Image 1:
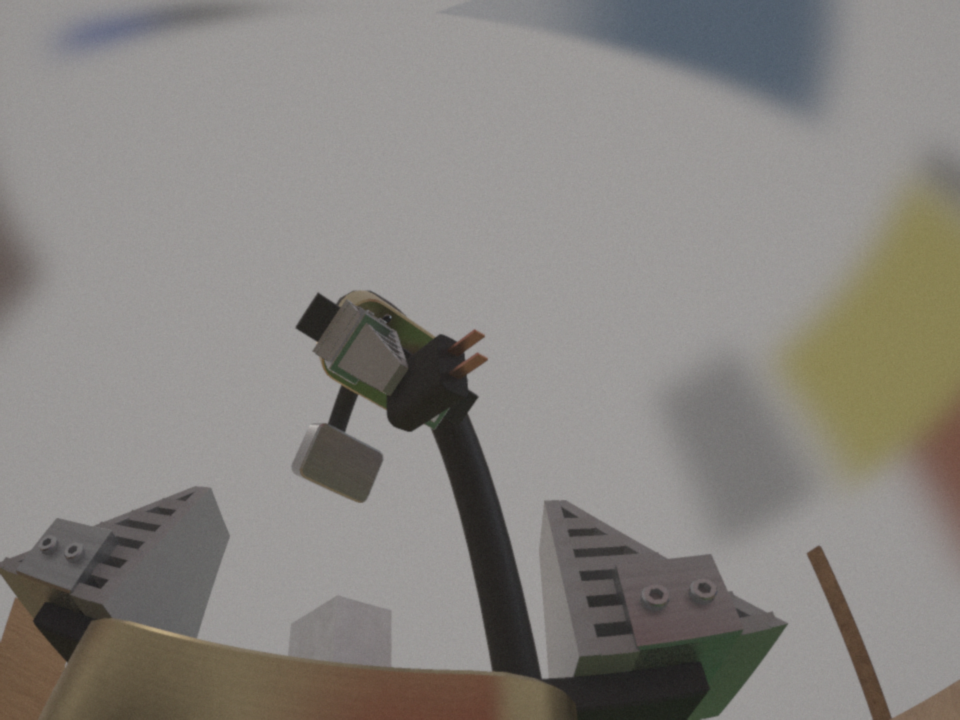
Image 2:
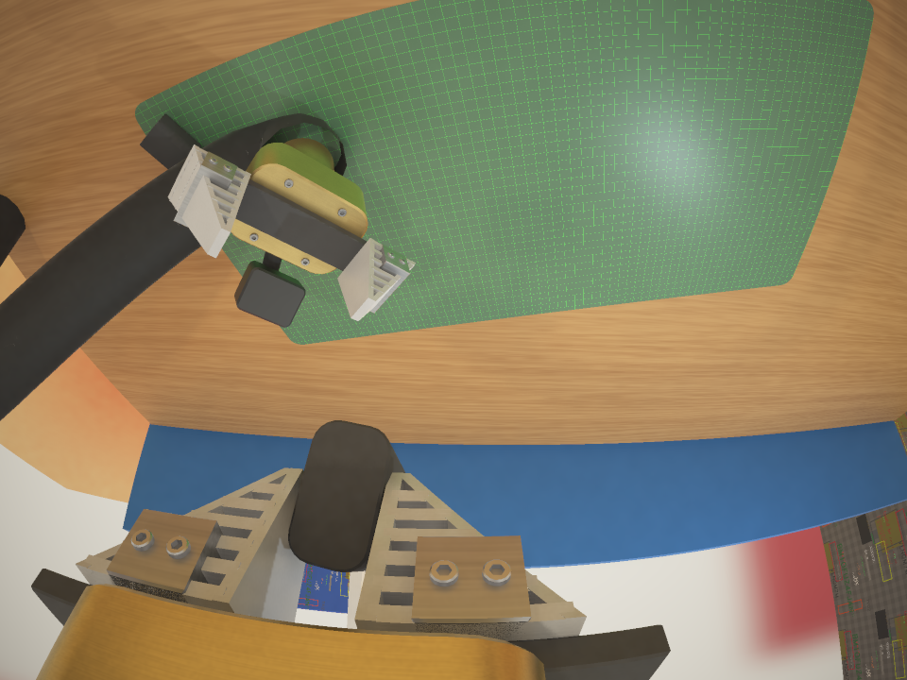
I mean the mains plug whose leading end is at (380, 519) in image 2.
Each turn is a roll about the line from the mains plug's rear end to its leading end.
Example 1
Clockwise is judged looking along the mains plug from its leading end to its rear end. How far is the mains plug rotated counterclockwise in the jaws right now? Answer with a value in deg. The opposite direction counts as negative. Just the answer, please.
10
